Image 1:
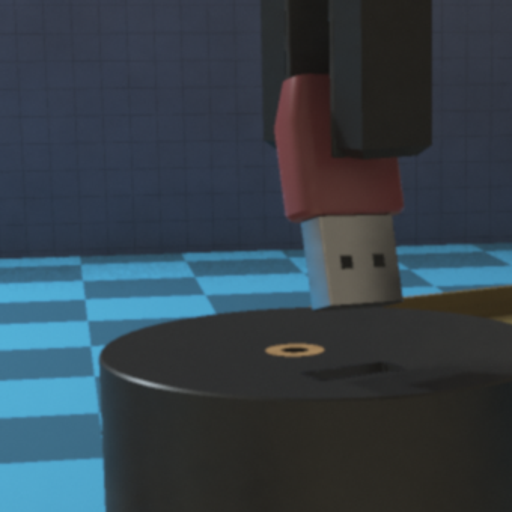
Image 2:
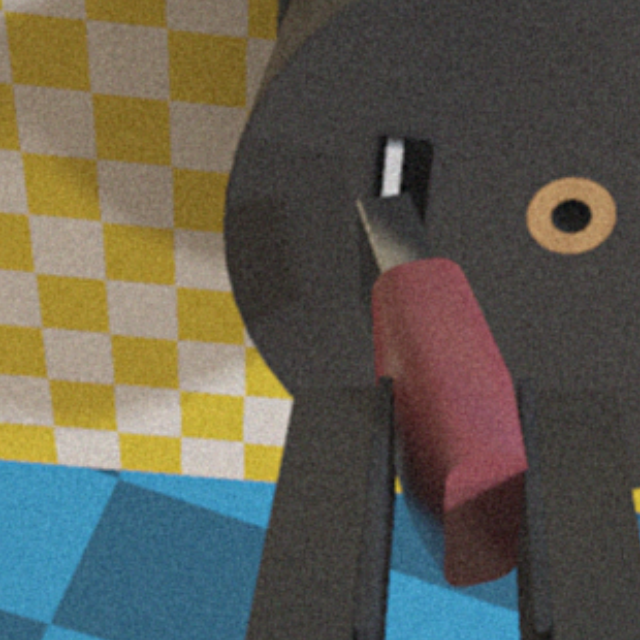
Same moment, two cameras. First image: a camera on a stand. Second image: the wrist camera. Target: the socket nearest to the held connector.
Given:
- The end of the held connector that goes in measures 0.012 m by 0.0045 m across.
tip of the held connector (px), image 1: (358, 306)
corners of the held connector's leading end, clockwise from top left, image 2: (355, 197), (408, 190), (409, 301), (360, 309)
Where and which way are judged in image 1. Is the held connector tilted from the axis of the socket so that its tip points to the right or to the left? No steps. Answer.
right
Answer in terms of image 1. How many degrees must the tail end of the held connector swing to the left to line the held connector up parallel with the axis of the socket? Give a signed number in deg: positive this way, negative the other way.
-7
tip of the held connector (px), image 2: (383, 251)
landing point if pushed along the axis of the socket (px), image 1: (358, 372)
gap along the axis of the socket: 0.009 m
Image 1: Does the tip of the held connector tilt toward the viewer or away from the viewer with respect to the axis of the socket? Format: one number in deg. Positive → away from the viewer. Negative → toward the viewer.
-15
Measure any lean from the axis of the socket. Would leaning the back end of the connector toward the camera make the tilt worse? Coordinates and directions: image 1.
No
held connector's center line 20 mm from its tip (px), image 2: (443, 413)
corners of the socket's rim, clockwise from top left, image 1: (302, 373), (383, 362), (404, 369), (321, 380)
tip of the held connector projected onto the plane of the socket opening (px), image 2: (389, 199)
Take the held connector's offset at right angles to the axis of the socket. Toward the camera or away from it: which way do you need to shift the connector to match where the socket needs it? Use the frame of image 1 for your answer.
Away
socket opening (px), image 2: (399, 198)
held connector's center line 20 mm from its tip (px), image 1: (338, 157)
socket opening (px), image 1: (353, 371)
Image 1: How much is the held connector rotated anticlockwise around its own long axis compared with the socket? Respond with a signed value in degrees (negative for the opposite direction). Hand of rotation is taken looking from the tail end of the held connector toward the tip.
6
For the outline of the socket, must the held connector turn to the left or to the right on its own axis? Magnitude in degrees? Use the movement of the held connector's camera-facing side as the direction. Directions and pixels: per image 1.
6° left
